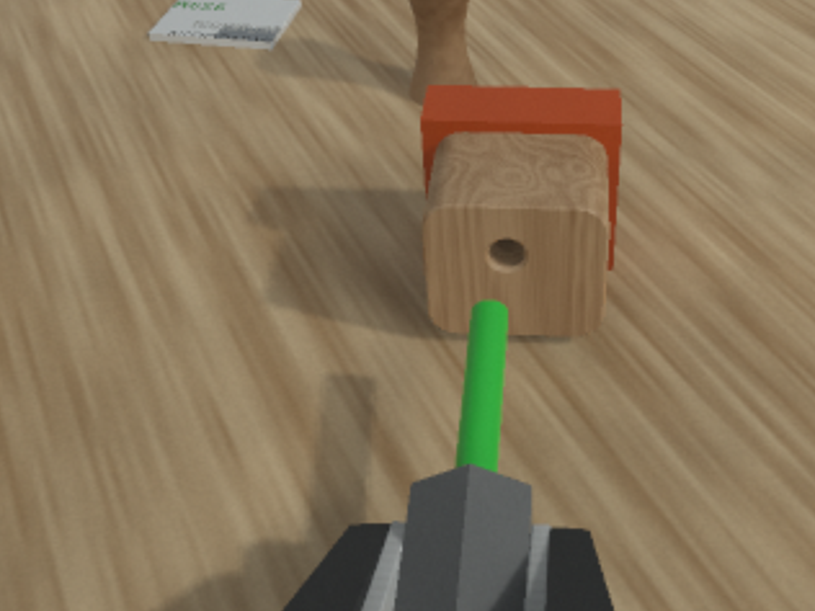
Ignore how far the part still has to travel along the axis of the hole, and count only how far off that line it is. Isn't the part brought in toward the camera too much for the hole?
Yes
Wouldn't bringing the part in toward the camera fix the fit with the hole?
No
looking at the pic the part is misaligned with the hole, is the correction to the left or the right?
to the right
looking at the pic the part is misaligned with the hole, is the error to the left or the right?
to the left
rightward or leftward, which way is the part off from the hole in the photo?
leftward
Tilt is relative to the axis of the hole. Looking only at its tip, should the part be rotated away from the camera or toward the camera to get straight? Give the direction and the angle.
Away from the camera, 5°
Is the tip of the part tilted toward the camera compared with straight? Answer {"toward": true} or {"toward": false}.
{"toward": true}
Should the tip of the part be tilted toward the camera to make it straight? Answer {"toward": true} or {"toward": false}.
{"toward": false}
